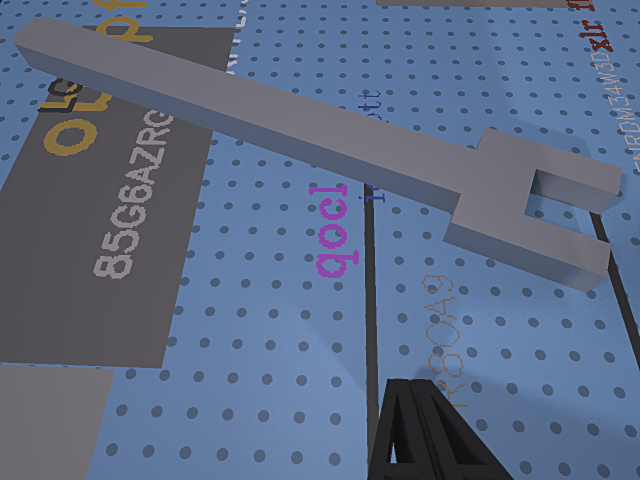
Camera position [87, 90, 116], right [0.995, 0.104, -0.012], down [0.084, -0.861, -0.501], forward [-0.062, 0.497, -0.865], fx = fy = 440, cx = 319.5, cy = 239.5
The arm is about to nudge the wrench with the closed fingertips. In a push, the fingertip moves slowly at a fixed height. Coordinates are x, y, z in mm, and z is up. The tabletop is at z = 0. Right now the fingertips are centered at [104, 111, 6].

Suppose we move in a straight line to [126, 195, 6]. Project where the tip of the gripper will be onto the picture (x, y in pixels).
[474, 143]

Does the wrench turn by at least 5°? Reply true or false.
true

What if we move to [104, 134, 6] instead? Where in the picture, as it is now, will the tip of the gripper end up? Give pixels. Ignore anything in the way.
[407, 313]
